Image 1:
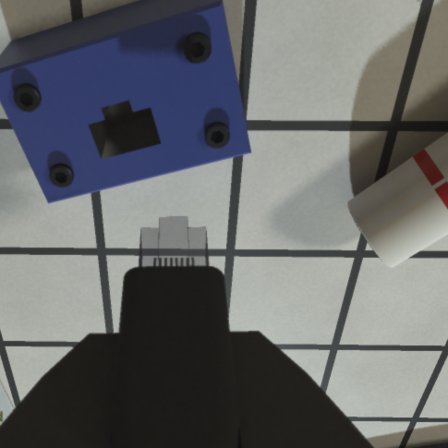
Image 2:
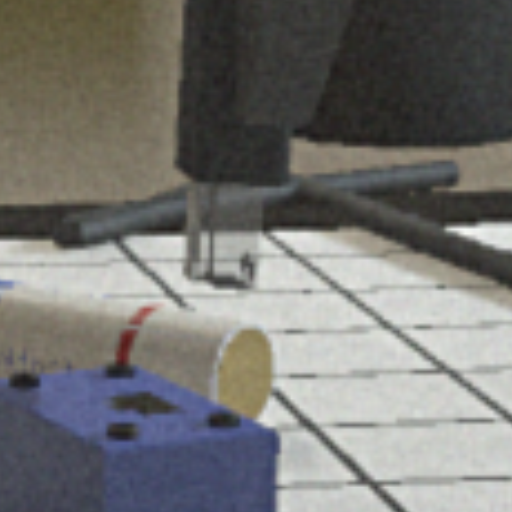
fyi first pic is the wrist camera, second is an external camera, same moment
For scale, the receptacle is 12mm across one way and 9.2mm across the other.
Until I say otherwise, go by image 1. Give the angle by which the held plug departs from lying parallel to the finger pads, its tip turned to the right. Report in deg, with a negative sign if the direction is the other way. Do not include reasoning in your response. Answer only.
0
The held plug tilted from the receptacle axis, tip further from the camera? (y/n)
no
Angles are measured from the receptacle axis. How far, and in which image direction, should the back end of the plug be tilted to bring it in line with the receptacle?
2° to the left
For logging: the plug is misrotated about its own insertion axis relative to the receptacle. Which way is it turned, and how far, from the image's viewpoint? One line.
clockwise 15 degrees
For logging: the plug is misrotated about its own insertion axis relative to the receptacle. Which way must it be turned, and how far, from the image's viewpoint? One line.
counterclockwise 15 degrees
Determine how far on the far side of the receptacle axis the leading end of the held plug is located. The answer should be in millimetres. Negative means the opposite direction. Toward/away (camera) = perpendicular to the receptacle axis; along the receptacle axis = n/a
+12
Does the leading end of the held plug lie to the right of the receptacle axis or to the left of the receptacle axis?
right
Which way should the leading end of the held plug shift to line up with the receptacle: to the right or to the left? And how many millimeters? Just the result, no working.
left, 11 mm
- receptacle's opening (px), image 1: (125, 134)
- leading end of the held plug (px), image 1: (173, 241)
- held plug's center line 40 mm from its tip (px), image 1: (174, 424)
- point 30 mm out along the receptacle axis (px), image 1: (108, 219)
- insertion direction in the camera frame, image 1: [0.02, -0.68, 0.73]
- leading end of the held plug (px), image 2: (224, 281)
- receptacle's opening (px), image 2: (145, 403)
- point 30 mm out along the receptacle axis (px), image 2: (146, 192)
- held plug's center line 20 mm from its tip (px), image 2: (232, 142)
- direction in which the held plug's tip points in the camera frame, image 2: [-0.04, 0.99, 0.11]
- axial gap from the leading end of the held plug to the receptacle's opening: 15 mm
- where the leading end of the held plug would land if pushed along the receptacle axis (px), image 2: (224, 384)
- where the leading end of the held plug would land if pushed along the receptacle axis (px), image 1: (174, 200)
